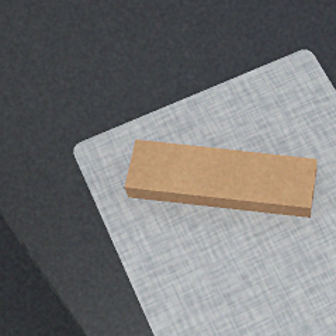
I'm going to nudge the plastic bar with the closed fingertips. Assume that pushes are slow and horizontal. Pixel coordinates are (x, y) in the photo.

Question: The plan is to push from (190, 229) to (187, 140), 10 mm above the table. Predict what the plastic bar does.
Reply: It slides, and turns clockwise by about 45° (seen from above).

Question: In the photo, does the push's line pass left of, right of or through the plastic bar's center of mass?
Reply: Left of it
